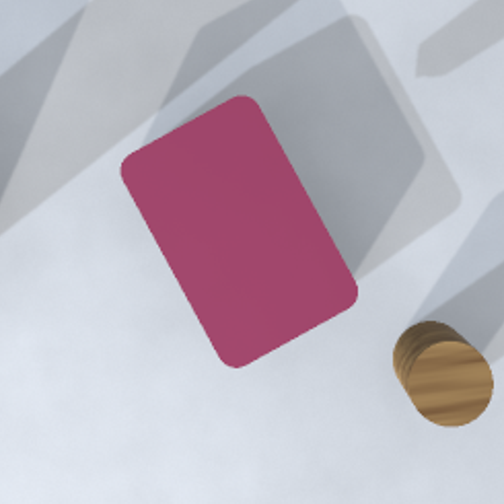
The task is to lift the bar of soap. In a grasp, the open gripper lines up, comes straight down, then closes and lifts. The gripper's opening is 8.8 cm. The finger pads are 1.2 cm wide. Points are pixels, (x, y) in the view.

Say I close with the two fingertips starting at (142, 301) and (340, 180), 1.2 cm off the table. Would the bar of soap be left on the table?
No.
